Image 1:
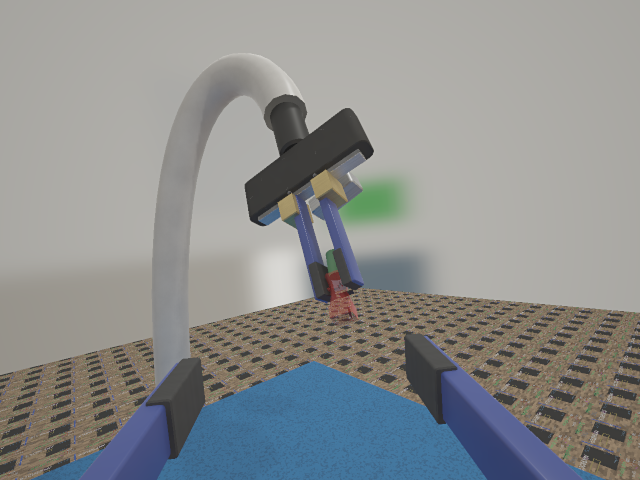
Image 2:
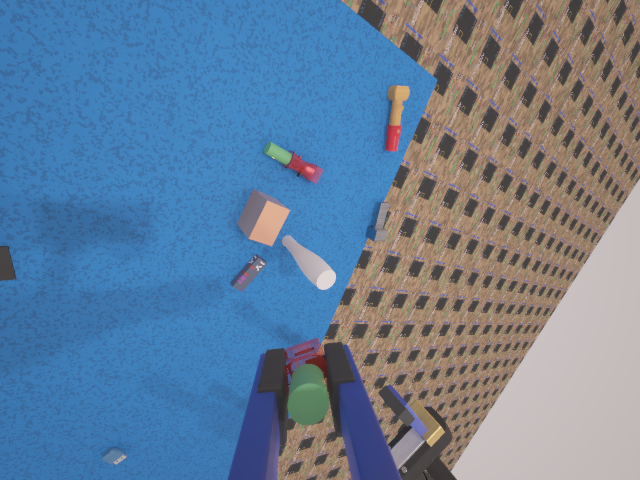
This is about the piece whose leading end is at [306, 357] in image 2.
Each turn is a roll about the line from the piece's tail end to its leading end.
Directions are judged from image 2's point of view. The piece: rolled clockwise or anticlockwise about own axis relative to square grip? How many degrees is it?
anticlockwise, 12.0°
